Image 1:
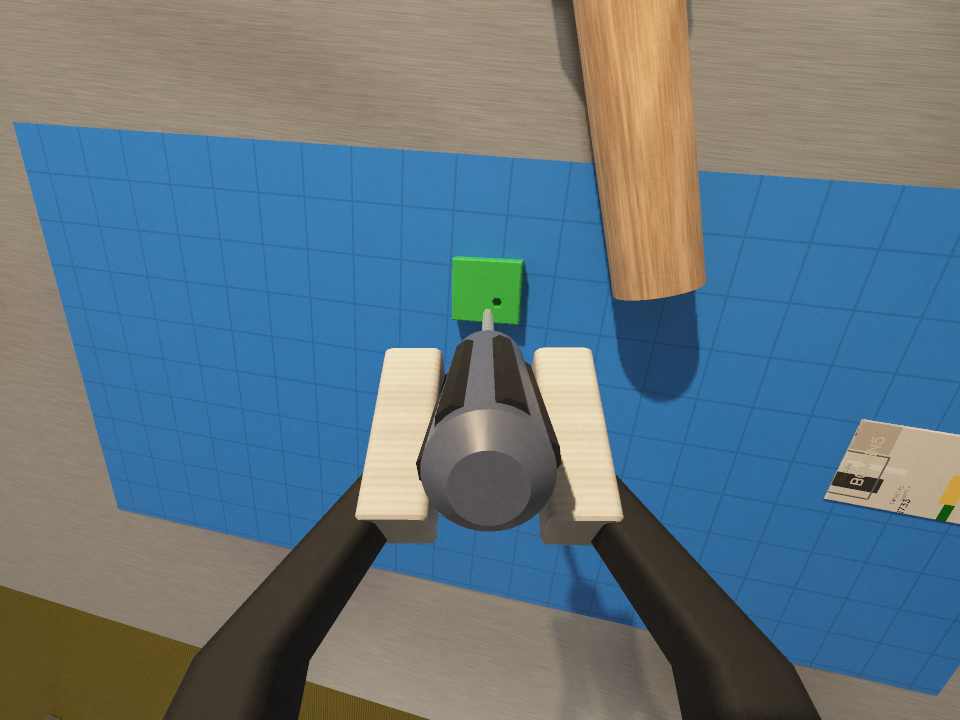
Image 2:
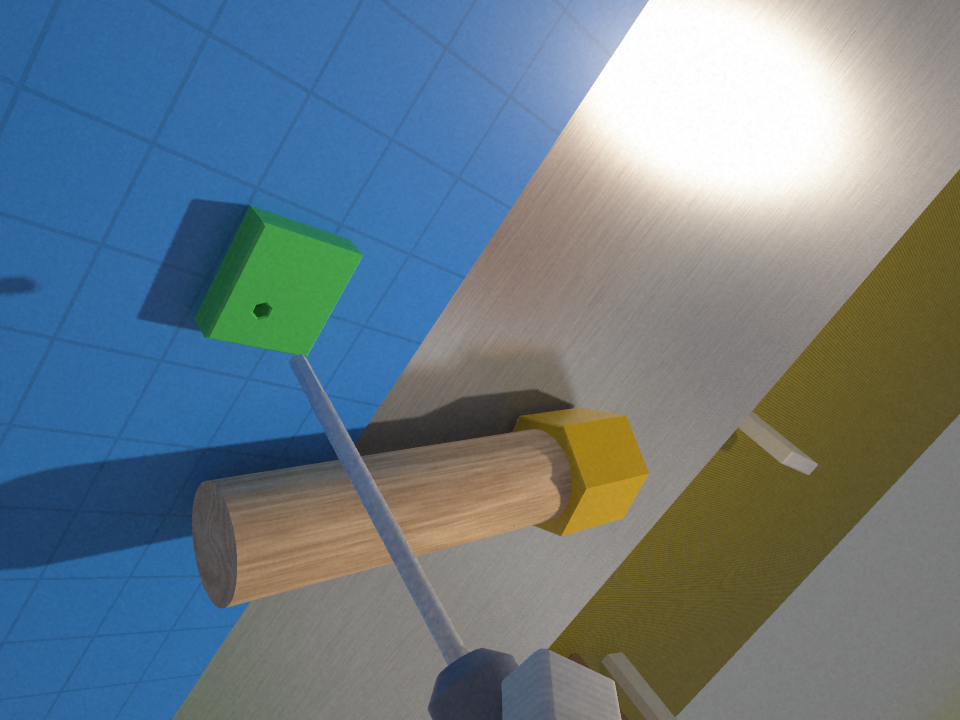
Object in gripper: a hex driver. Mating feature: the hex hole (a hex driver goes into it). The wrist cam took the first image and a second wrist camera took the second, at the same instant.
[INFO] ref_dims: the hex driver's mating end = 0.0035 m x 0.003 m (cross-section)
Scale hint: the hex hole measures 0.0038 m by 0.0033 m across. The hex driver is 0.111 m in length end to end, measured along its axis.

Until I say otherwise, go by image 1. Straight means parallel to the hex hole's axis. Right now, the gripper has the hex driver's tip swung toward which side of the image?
Left
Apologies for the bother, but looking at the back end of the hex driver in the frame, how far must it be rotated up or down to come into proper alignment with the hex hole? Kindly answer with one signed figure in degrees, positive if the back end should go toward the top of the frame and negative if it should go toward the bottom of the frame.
-4.4°
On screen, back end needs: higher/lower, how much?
Lower, 4.4°
